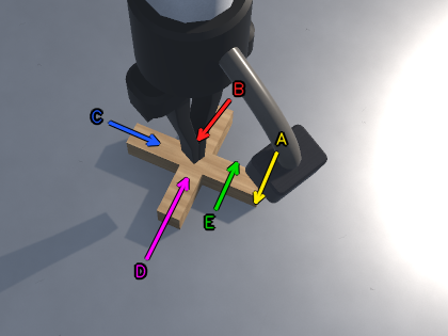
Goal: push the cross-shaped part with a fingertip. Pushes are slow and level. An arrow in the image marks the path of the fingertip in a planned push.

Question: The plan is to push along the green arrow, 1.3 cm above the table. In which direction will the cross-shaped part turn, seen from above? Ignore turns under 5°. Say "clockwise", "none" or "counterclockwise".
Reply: counterclockwise
